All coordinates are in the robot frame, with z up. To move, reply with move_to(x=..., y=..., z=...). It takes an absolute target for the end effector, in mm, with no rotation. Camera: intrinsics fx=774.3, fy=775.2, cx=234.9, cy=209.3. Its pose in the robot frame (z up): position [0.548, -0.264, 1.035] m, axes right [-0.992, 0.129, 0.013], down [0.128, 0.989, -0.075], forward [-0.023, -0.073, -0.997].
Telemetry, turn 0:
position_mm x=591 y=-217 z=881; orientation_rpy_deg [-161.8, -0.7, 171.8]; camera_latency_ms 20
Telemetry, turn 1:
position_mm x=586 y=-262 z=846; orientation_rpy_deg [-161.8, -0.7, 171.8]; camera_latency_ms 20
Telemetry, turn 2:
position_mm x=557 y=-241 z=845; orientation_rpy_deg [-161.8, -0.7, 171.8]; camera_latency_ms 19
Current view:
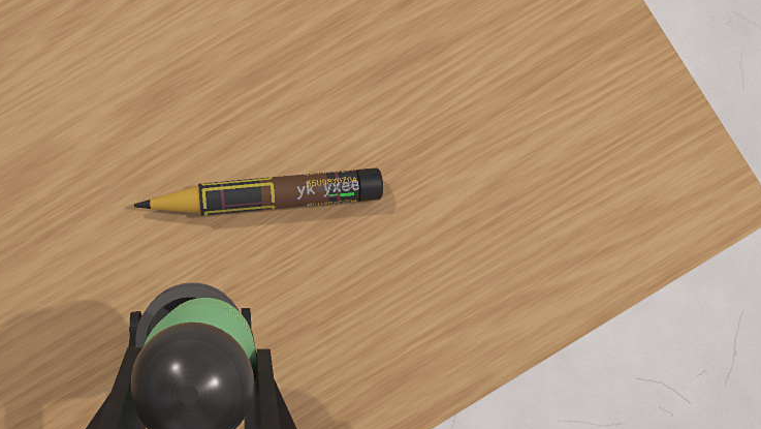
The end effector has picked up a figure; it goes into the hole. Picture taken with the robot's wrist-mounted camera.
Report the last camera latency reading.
19 ms

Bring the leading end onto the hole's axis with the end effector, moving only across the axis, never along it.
move_to(x=563, y=-241, z=845)

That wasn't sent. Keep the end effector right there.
move_to(x=557, y=-241, z=845)
